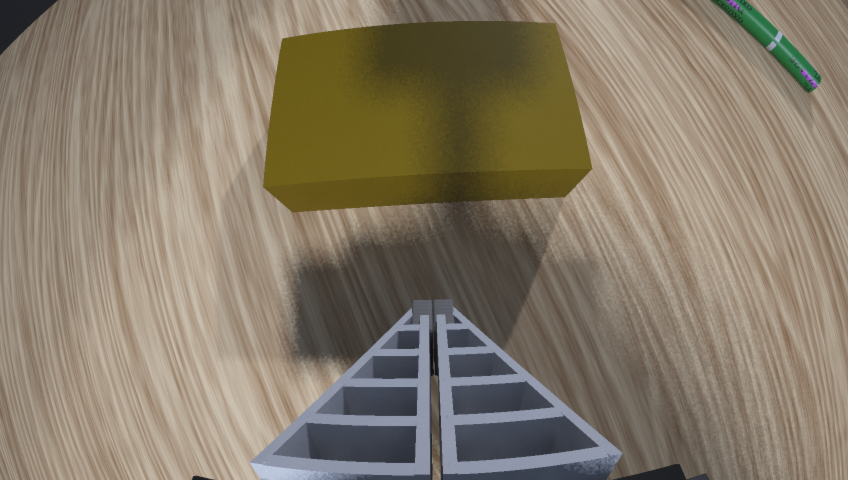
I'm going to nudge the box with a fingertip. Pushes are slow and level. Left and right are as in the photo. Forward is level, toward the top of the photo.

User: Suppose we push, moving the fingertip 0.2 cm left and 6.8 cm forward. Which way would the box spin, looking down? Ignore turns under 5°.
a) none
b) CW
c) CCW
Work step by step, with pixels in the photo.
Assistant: The push goes from (432, 322) to (426, 124).
In the photo, it goes mostly up.
The center of mass is at (423, 110).
The push's line passes through the center of mass.
Pushing up, through the center of mass, slides it with almost no turn.
Answer: a
